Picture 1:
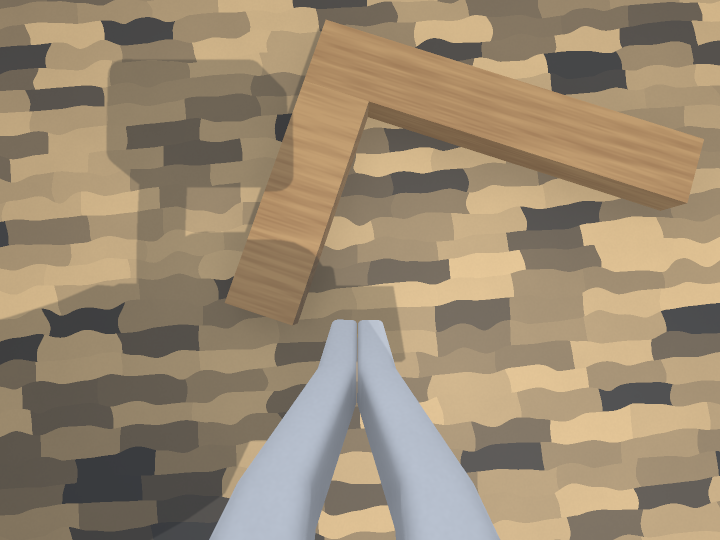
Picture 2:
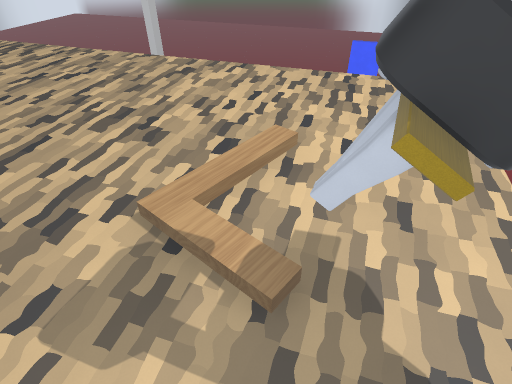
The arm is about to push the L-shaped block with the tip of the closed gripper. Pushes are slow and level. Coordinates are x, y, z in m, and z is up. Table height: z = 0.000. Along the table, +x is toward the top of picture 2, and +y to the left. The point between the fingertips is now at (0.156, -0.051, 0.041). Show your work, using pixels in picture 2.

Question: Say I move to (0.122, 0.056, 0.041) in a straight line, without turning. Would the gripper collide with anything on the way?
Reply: Path of the gripper's tip: (323, 196) to (79, 247)
Height above the table: 0.041 m to 0.041 m
Nothing is in the way.
Answer: No.
